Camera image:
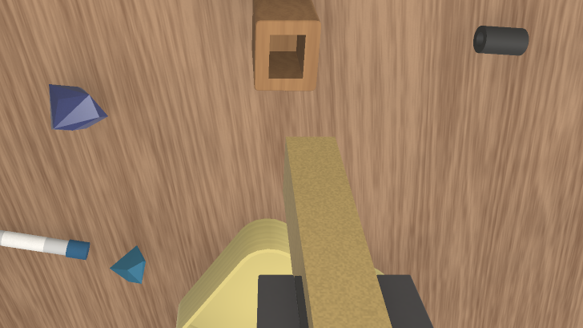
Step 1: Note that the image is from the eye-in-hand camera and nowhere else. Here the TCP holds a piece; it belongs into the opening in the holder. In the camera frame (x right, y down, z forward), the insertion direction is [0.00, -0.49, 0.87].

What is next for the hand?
Shift the piece 4.4 mm to the far side. Then guide it straight in.

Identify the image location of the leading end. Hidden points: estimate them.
(307, 162)

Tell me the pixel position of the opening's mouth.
(286, 57)

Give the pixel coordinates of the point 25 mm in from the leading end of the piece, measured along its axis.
(319, 223)

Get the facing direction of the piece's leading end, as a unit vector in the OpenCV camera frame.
[0.00, -0.49, 0.87]

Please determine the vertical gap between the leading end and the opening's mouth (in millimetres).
82.0

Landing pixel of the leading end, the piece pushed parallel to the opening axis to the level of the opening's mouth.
(284, 47)

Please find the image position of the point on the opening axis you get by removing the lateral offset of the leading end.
(310, 175)

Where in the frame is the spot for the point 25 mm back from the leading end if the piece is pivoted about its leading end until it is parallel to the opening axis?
(319, 223)

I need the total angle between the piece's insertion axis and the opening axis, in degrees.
0
